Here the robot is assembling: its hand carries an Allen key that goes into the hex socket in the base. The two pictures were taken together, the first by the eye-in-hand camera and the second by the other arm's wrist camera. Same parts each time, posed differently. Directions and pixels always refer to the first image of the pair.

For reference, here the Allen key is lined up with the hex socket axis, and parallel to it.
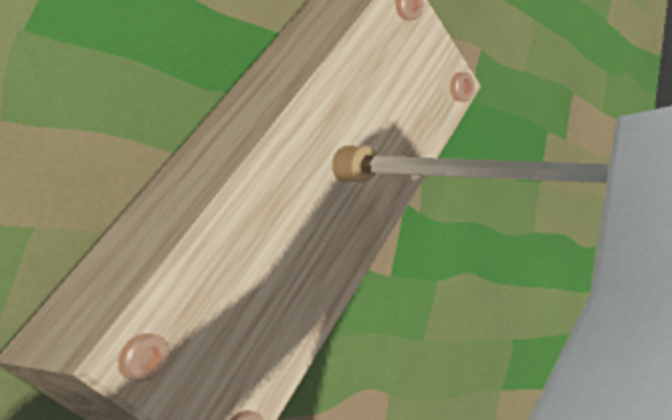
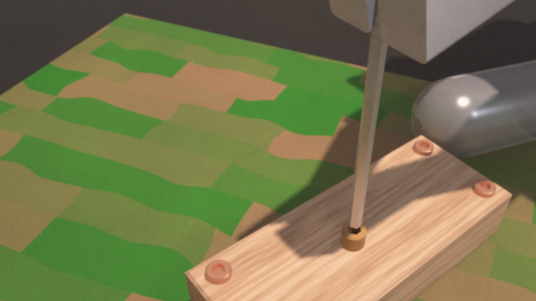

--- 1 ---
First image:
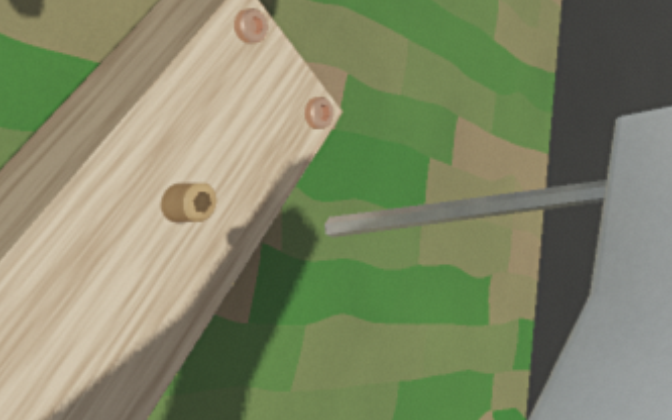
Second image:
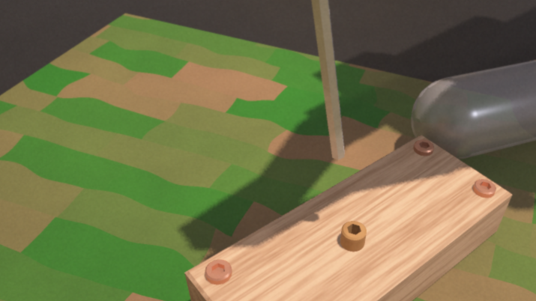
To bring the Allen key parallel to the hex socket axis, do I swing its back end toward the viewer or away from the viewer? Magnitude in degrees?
toward, 8 degrees
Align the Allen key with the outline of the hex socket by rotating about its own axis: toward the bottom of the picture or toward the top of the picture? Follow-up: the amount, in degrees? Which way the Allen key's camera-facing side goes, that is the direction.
down, 12 degrees
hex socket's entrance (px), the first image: (202, 202)
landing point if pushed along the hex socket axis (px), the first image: (231, 228)
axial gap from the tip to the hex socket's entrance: 18.0 mm

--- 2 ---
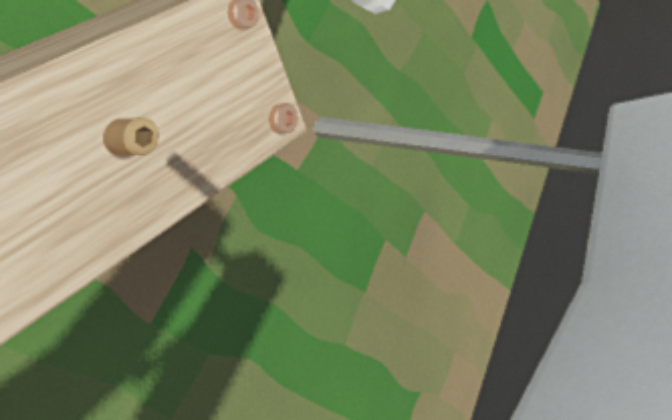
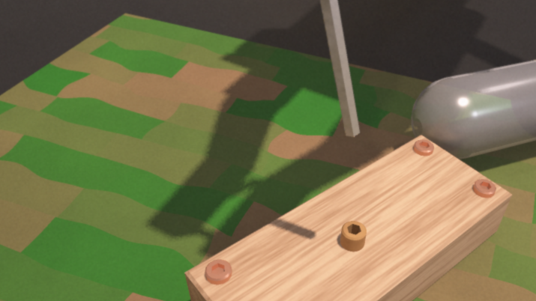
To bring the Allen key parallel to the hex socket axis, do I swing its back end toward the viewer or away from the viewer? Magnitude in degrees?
toward, 12 degrees
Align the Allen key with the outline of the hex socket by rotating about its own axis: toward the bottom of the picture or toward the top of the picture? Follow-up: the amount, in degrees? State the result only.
down, 2 degrees
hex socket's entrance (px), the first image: (143, 136)
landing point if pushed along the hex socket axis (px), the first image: (163, 130)
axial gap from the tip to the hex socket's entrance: 29.7 mm

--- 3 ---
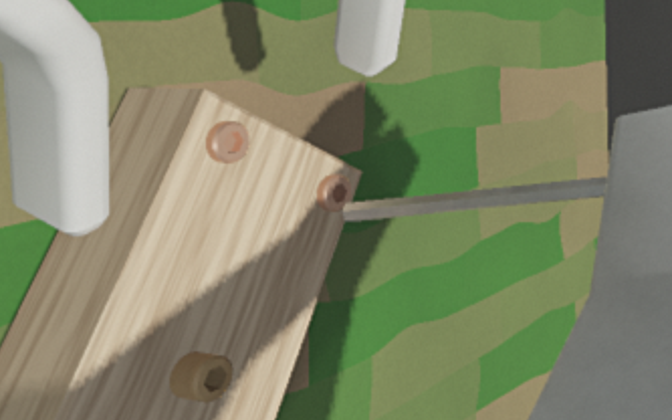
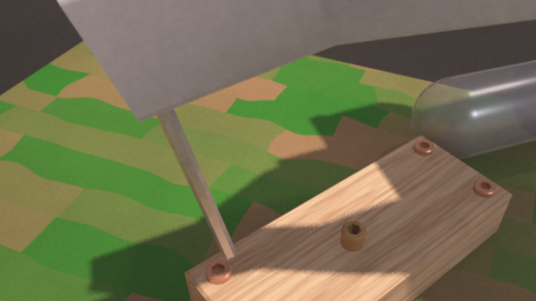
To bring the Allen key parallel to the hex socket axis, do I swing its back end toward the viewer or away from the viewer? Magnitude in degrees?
toward, 6 degrees
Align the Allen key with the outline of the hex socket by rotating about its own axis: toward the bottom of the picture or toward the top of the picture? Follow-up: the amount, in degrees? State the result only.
down, 19 degrees
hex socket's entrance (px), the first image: (215, 379)
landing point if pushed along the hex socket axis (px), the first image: (345, 212)
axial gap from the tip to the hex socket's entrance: 0.4 mm

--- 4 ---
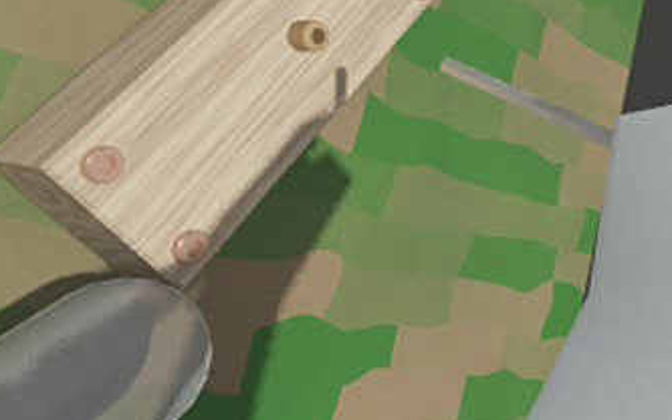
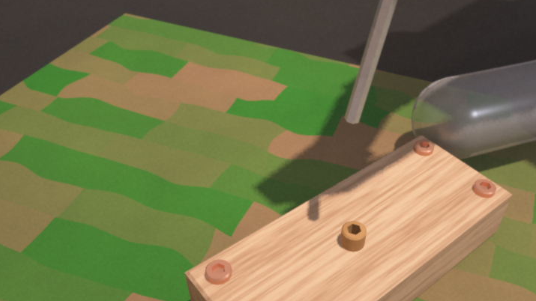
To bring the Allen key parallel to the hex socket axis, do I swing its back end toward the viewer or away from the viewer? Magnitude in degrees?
away, 11 degrees
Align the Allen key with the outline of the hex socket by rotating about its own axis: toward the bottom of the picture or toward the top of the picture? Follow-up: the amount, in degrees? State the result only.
up, 1 degree
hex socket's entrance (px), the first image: (318, 36)
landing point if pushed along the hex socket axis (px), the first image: (330, 57)
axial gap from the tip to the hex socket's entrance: 28.2 mm
